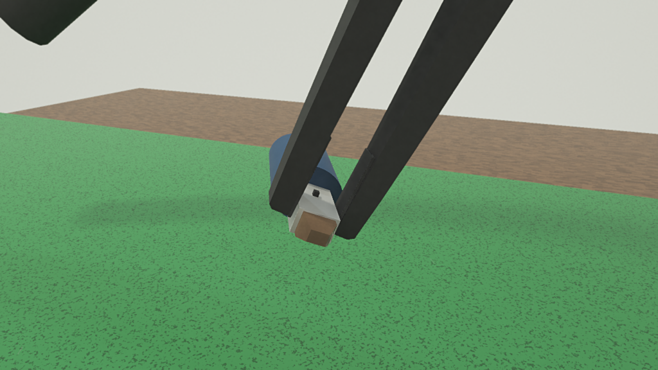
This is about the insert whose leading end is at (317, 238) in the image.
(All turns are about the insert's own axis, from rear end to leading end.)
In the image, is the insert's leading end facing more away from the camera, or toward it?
Toward
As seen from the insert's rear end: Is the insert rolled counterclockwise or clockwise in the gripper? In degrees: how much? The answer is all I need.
5° clockwise
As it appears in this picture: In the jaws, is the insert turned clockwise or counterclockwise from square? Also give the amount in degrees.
5° counterclockwise
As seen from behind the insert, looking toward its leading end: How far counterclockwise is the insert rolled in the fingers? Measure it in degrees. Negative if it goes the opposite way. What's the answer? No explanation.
-5
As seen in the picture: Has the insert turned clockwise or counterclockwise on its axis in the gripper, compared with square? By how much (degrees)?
5° counterclockwise
